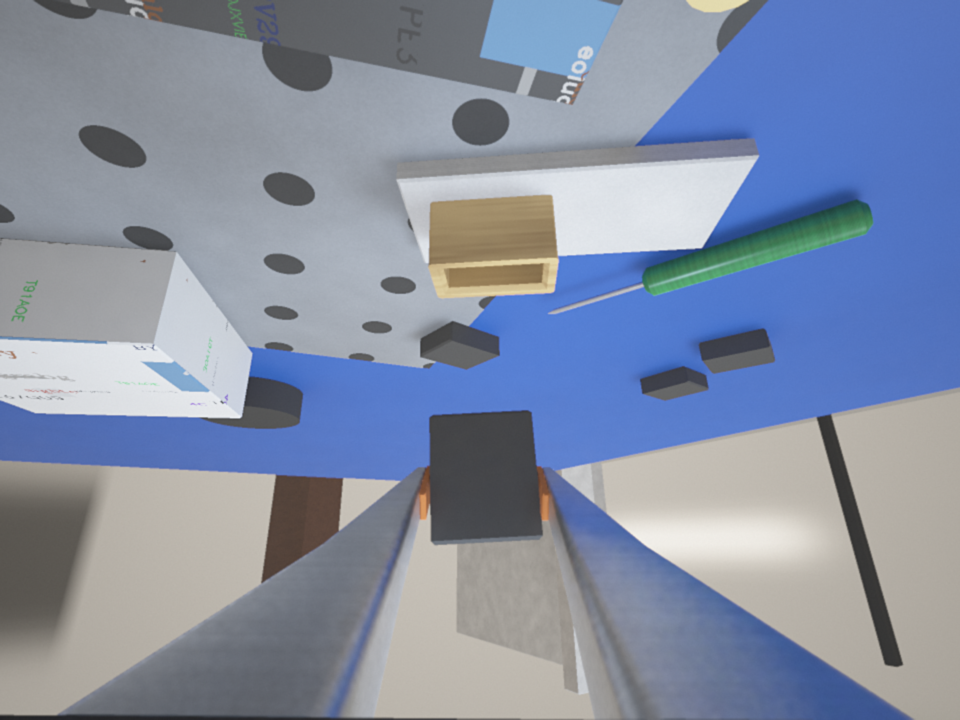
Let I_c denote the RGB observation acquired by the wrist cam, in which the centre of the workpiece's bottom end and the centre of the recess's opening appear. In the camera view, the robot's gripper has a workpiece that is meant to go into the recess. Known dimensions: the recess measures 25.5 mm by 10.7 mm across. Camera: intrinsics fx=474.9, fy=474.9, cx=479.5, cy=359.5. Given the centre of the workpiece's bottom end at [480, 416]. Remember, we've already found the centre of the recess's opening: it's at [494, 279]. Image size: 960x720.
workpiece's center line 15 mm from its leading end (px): [483, 478]
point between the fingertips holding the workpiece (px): [484, 477]
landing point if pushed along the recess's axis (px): [478, 291]
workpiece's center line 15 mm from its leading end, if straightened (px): [481, 478]

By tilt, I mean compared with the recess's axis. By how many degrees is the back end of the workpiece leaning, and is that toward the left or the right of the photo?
2°, toward the right.

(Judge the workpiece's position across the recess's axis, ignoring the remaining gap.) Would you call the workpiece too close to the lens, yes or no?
No

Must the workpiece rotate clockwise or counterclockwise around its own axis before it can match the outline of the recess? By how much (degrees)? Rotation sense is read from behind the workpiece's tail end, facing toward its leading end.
4° counterclockwise

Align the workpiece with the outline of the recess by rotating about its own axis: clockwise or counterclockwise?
counterclockwise
